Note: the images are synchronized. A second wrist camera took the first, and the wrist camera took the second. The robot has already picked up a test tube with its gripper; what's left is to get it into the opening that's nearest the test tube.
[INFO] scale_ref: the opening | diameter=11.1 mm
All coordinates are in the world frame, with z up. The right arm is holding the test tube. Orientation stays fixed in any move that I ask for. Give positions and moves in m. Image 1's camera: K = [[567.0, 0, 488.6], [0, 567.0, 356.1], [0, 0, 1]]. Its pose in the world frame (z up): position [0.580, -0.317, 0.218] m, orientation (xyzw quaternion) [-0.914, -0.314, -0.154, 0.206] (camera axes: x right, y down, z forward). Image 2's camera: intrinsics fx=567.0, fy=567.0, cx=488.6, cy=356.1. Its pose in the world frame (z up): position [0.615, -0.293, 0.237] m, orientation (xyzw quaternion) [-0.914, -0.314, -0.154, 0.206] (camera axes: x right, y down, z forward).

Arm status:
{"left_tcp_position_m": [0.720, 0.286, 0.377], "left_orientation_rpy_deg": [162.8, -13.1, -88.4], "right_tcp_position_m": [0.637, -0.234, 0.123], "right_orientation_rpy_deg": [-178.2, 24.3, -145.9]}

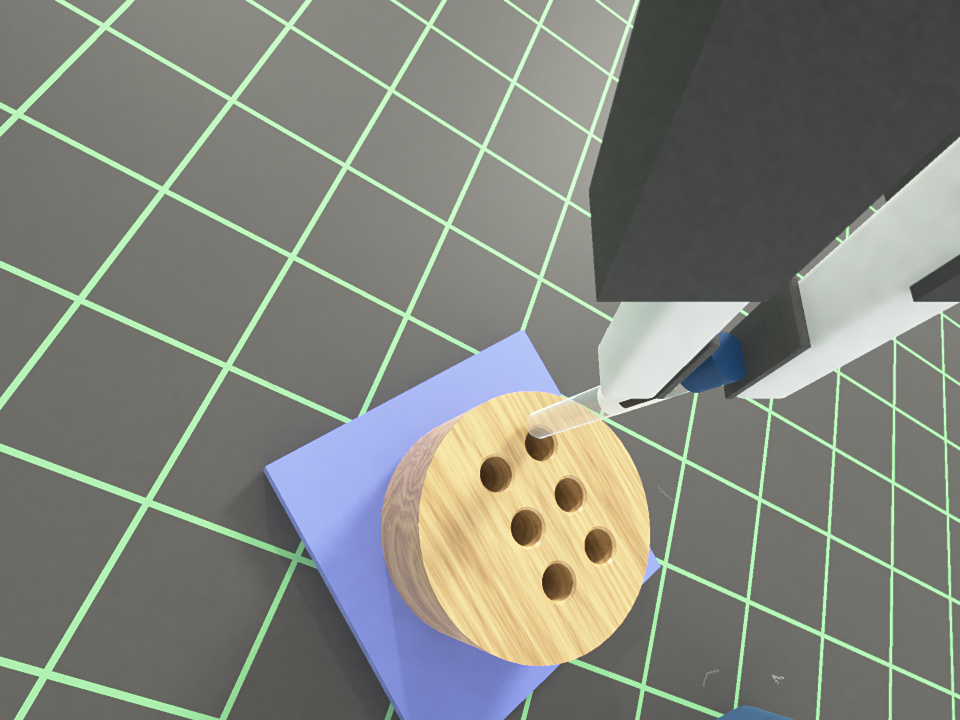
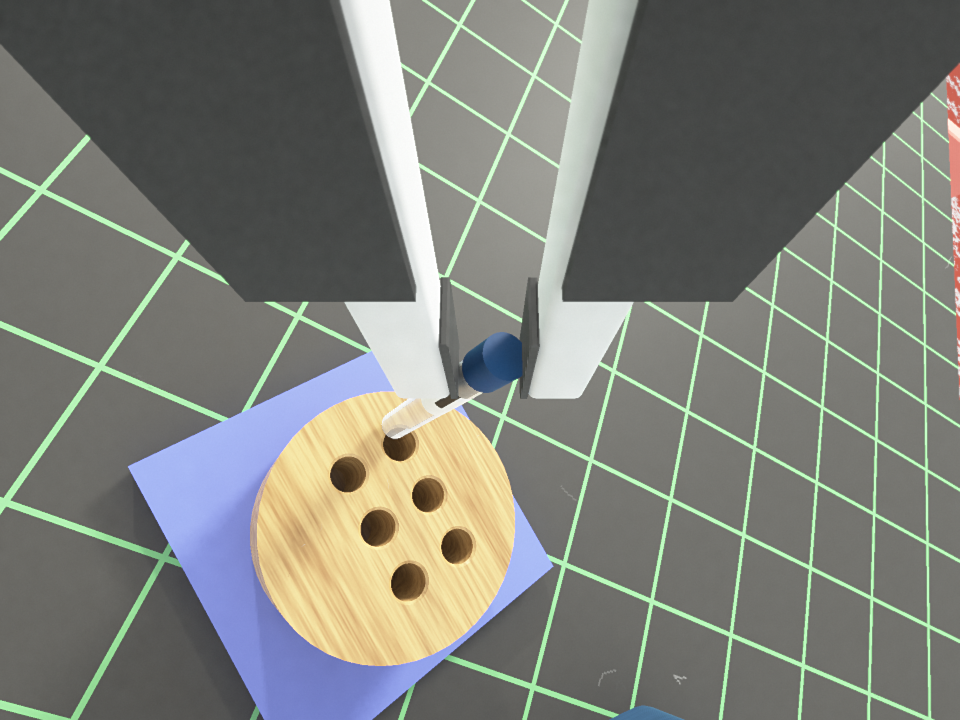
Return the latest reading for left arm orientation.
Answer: [162.8, -13.1, -88.4]
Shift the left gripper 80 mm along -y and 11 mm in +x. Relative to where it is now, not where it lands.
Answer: [0.011, -0.080, 0.000]
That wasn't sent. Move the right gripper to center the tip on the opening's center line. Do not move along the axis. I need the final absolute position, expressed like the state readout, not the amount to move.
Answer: [0.643, -0.236, 0.123]
